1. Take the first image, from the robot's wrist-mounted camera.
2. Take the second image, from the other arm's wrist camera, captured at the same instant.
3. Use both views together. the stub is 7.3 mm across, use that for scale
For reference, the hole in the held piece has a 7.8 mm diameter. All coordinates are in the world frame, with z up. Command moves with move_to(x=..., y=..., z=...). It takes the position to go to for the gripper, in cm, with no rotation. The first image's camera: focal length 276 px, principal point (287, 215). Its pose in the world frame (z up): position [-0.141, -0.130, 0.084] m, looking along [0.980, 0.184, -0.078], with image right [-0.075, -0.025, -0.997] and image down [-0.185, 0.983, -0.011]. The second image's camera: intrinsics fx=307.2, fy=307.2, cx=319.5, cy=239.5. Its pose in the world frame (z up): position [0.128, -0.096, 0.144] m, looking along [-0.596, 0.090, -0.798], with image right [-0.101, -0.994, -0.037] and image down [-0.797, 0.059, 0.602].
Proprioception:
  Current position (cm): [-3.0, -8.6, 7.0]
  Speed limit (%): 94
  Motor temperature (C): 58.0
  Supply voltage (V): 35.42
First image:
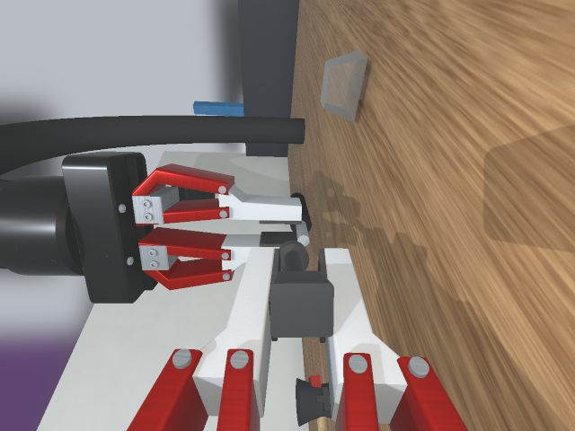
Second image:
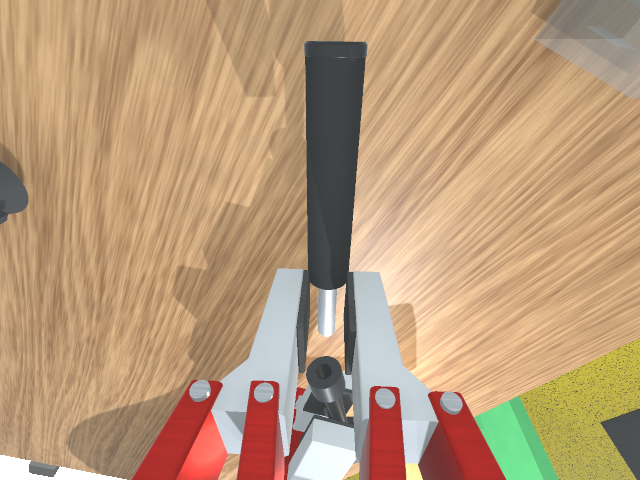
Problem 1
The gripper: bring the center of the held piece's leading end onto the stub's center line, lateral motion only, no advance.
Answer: move_to(x=-3.1, y=-8.7, z=6.3)
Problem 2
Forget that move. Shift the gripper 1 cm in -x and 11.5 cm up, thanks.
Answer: move_to(x=-4.0, y=-8.6, z=18.5)
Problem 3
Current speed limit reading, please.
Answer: 94%
